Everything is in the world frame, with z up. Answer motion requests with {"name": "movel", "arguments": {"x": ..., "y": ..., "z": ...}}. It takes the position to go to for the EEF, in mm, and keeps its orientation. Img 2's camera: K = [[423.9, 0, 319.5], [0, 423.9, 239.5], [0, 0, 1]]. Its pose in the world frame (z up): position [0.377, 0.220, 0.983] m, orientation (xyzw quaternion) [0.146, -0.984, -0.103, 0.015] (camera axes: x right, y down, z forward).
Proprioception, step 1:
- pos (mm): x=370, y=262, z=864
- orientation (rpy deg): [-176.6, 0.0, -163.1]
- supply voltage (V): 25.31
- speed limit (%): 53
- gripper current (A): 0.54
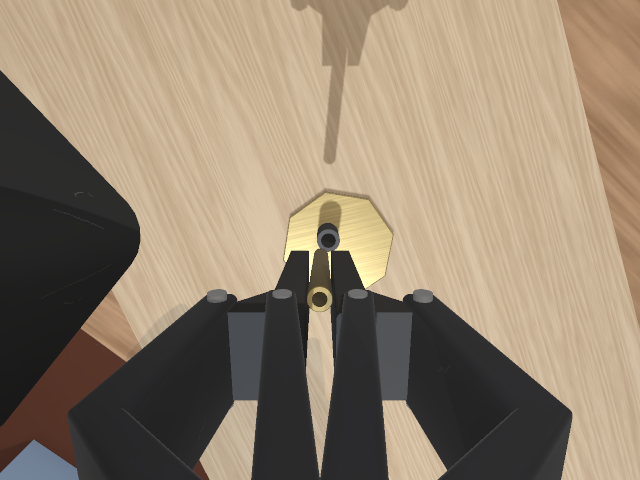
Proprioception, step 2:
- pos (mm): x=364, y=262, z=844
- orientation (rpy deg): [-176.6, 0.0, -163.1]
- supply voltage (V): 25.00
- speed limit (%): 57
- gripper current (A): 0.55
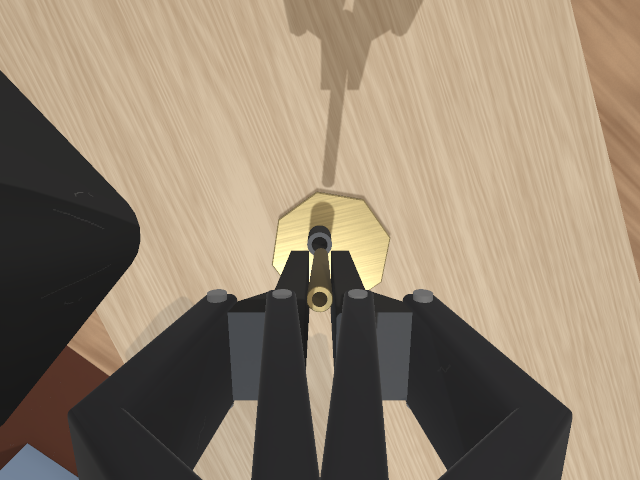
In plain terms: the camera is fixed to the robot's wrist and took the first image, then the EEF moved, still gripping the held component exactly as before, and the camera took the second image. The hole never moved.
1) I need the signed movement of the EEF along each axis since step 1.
x=-6, y=0, z=-20
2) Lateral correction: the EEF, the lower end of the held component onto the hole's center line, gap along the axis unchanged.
{"name": "movel", "arguments": {"x": 365, "y": 262, "z": 844}}
